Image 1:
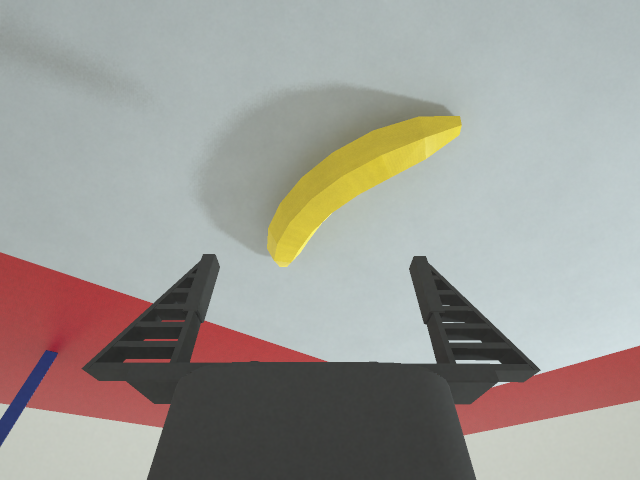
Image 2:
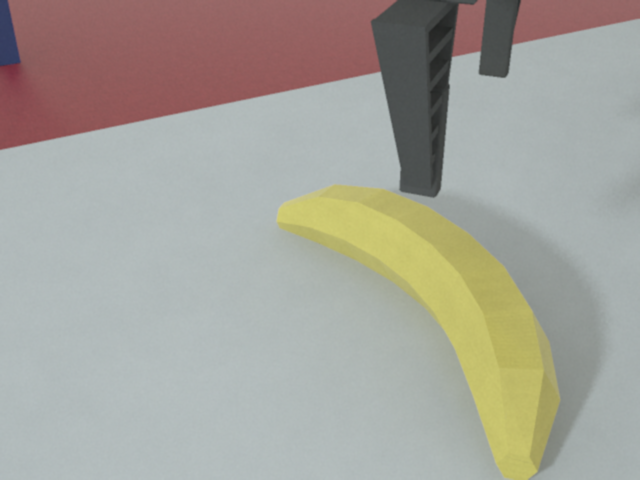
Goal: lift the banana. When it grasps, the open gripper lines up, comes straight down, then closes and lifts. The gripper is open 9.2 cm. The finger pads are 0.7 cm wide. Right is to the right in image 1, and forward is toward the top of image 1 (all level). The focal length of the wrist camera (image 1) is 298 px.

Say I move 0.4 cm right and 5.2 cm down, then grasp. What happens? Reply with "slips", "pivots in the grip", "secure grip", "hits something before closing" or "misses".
slips

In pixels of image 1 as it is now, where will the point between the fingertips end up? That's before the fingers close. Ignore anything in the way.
(321, 195)

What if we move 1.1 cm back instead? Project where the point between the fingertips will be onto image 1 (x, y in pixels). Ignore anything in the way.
(315, 274)

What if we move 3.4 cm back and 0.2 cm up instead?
(315, 304)

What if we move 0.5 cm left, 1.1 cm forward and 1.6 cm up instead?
(303, 273)

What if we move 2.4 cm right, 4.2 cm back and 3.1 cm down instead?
(352, 266)

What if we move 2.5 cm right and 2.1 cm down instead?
(363, 231)

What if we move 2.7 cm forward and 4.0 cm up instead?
(313, 302)

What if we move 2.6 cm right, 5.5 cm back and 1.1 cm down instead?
(356, 304)

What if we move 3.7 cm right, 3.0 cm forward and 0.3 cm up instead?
(407, 217)
